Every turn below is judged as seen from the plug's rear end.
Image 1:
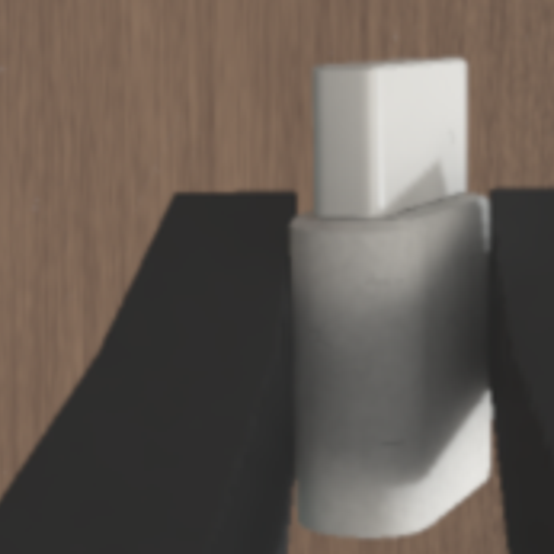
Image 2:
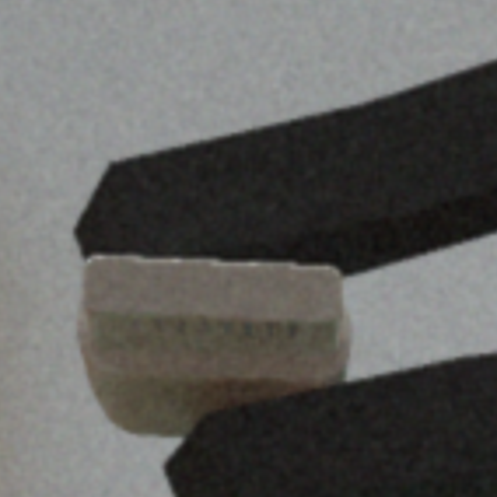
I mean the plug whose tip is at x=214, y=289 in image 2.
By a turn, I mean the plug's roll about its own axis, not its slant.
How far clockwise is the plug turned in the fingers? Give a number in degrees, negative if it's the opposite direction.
-19.2
